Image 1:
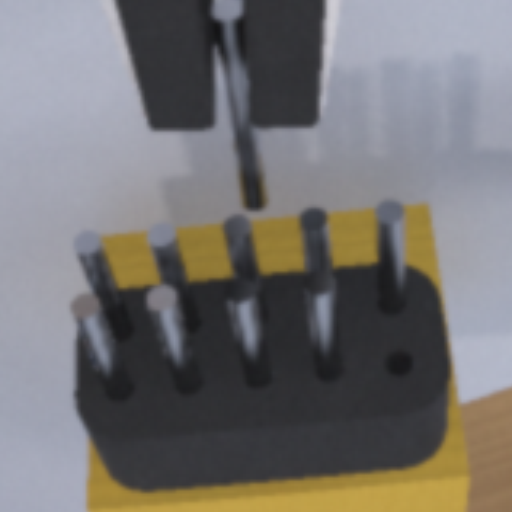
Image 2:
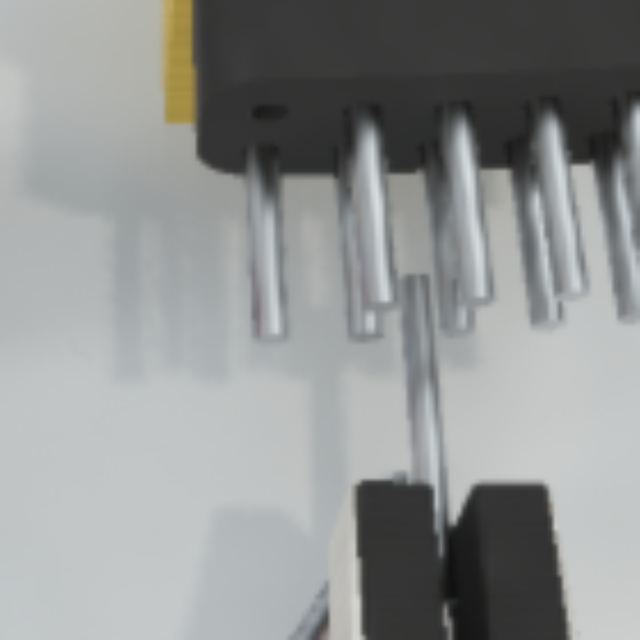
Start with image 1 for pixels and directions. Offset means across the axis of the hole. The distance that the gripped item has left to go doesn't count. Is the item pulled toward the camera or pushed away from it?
pushed
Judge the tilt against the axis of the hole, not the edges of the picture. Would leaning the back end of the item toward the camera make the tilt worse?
Yes
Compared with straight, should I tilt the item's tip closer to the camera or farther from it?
Closer to the camera.
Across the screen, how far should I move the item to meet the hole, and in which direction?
20 mm to the right
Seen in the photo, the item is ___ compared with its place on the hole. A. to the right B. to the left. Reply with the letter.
B
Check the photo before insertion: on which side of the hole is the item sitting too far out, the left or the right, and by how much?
The left, 20 mm
